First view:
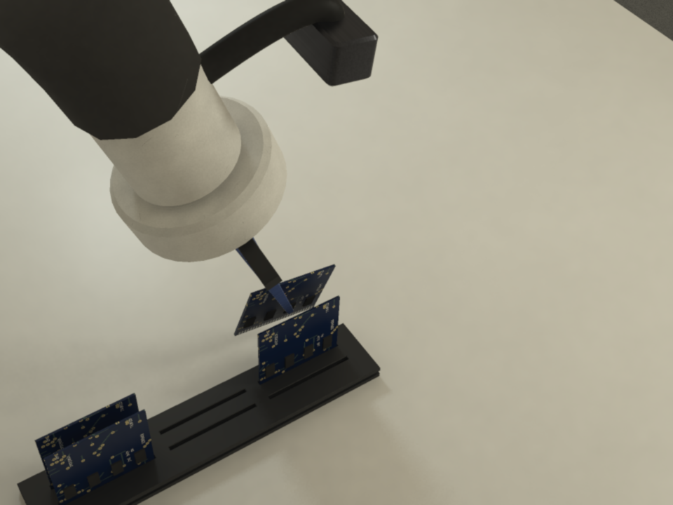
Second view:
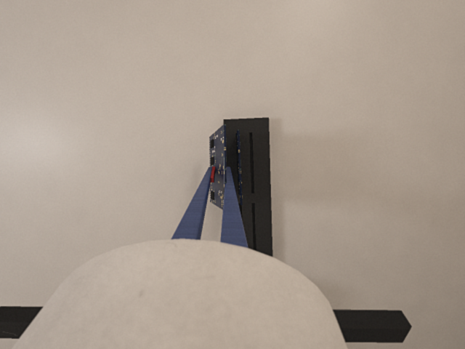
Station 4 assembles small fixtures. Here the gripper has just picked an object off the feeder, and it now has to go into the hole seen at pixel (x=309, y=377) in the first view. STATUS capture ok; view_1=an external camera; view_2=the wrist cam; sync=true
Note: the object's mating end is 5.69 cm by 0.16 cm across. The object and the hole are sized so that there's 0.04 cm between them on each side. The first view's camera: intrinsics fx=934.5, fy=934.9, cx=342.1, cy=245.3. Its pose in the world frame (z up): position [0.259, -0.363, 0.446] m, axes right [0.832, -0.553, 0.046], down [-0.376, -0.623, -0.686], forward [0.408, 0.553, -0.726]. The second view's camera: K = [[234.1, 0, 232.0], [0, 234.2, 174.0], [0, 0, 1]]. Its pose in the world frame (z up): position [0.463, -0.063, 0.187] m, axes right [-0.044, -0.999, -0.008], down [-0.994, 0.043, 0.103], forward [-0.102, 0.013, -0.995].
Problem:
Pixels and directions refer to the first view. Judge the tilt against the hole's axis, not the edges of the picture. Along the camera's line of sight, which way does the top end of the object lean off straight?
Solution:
Toward the camera
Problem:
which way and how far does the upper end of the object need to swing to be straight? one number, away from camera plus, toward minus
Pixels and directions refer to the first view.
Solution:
+11°
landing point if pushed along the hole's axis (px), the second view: (212, 167)
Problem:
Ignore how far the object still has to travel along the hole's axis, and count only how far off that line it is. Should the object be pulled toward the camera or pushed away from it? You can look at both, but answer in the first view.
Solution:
pulled
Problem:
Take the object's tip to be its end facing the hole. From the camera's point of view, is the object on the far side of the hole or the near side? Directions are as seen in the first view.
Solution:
The far side
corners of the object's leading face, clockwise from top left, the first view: (234, 333), (311, 305), (312, 308), (235, 335)
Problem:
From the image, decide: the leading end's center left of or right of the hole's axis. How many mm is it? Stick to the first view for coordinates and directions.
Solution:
left, 22 mm
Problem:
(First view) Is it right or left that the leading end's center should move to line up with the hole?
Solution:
right
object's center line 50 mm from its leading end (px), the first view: (292, 282)
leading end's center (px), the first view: (274, 320)
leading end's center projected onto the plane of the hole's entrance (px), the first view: (274, 337)
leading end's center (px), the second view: (210, 169)
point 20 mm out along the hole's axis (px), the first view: (309, 357)
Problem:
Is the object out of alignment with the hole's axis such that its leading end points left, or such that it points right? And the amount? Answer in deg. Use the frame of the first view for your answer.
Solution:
left, 13 degrees
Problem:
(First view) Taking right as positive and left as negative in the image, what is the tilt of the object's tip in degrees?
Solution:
-13°
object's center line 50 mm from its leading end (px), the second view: (223, 167)
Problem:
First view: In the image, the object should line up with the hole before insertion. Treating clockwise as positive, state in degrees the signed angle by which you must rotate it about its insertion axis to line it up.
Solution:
-3°
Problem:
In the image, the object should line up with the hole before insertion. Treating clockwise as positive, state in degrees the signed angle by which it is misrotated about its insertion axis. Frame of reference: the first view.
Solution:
+3°
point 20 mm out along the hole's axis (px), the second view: (253, 164)
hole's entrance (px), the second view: (251, 163)
